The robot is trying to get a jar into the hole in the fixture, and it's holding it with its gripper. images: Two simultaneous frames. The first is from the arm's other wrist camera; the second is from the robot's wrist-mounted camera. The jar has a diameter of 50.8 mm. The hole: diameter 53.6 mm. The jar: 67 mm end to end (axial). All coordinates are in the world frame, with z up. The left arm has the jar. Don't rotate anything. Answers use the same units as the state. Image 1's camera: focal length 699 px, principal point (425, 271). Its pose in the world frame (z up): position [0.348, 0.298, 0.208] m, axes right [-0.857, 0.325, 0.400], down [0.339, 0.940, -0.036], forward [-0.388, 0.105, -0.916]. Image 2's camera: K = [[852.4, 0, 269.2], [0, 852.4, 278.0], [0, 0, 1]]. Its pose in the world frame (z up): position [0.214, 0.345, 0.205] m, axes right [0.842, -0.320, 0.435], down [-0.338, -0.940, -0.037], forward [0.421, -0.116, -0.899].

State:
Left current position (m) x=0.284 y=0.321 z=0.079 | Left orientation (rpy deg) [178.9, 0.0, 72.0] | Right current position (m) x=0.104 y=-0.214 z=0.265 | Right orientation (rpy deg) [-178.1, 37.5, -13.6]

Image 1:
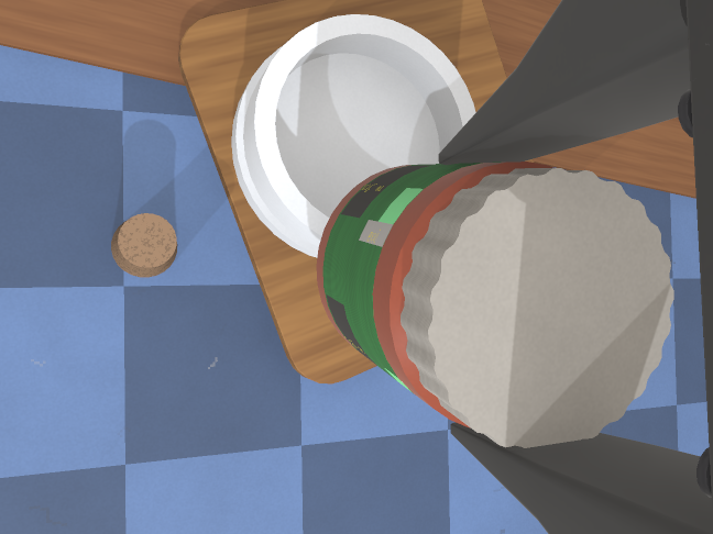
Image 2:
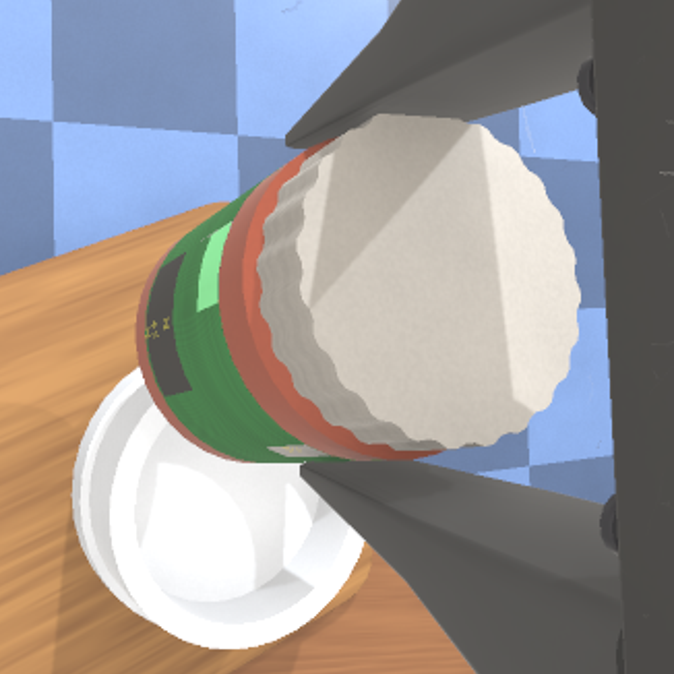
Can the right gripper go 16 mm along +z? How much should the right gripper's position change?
x=0.000 y=0.000 z=0.016
